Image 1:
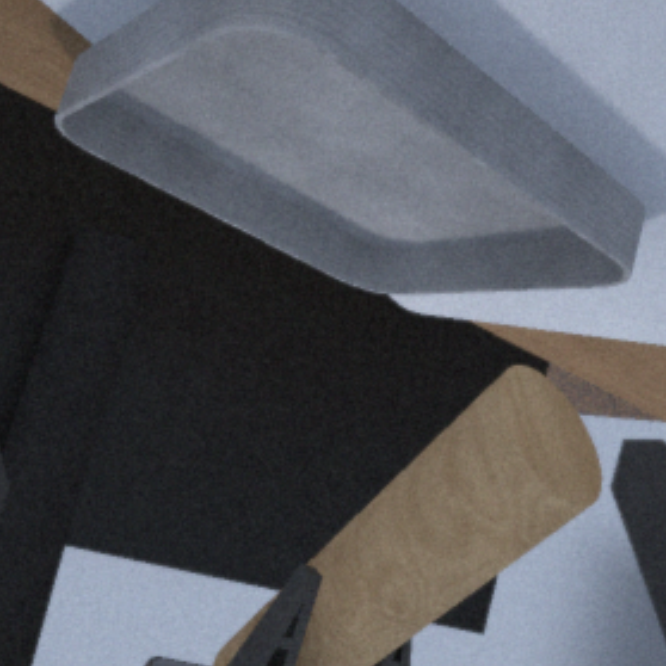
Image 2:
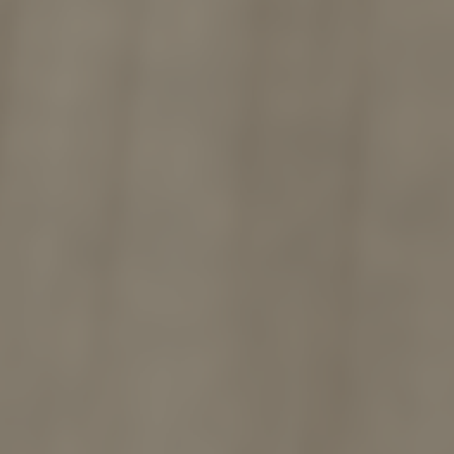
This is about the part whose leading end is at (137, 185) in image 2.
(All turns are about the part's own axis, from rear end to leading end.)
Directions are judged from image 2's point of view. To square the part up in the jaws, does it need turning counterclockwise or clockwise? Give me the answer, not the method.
counterclockwise
